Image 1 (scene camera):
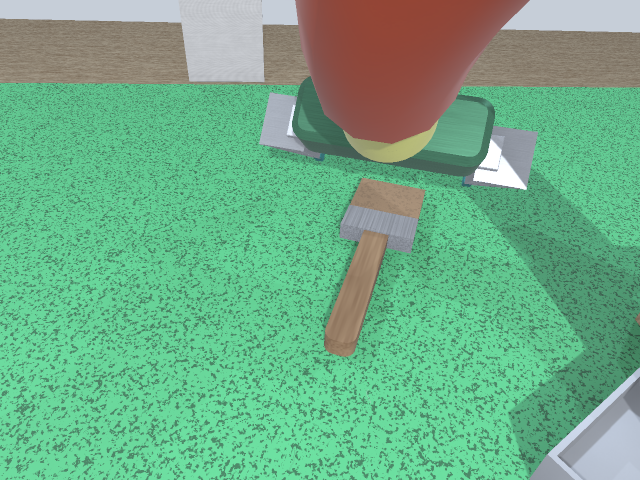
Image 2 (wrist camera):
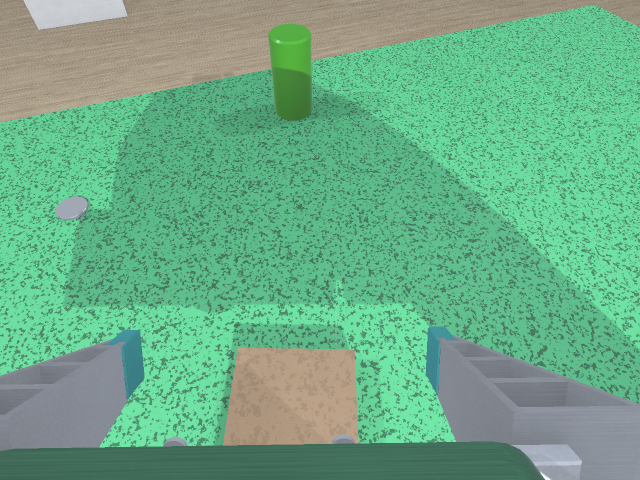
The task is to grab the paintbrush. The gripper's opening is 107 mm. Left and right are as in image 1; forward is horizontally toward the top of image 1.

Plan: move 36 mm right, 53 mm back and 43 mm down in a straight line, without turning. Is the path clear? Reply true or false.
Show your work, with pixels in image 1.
Path of the gripper's tip: [392, 160] to [441, 248]
Height above the table: 40 mm to -3 mm
After 44 mm, a finger hits the paintbrush at [348, 207].
Answer: false
